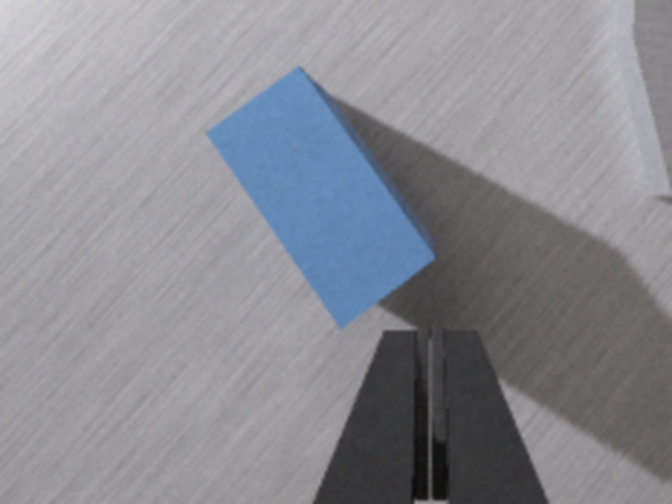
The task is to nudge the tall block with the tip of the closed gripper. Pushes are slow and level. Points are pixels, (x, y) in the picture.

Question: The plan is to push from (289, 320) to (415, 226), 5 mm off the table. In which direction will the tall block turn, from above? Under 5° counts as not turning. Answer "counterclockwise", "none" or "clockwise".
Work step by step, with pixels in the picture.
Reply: In the picture, it goes mostly right.
The center of mass is at (333, 193). Projected to the push's height, it's at (343, 192).
The push's line passes below the center of mass.
Pushing right, below the center of mass, turns it counterclockwise.
Answer: counterclockwise
